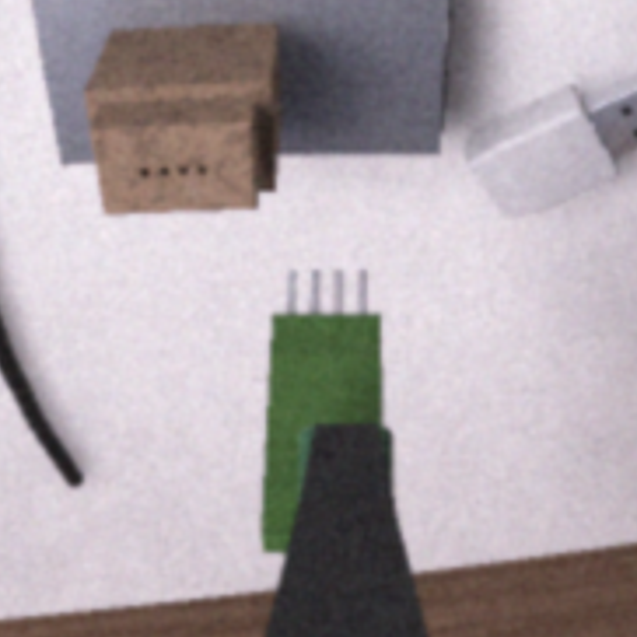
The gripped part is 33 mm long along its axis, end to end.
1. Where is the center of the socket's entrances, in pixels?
[174, 171]
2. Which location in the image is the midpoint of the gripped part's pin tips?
[327, 271]
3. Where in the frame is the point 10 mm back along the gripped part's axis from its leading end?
[326, 344]
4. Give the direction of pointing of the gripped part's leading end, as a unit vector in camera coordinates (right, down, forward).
[0.00, -0.86, 0.51]
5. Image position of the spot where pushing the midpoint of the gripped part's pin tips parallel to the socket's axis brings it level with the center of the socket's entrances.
[328, 154]
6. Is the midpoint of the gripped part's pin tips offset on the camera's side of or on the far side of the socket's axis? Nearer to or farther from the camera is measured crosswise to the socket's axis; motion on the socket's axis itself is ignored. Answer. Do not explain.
camera's side
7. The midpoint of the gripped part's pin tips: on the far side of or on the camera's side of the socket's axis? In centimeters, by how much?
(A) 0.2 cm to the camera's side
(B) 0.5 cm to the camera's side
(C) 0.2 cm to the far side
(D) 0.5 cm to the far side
B
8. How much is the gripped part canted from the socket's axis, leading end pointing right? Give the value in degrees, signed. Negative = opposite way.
-1
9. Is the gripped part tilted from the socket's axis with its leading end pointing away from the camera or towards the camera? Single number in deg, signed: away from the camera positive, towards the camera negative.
-11
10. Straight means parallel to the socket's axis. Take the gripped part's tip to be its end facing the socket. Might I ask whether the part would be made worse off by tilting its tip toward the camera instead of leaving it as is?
Yes
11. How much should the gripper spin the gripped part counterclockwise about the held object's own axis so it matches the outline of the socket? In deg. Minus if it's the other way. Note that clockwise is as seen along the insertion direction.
0
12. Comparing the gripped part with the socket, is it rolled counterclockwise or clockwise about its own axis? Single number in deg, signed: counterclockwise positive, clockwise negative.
0
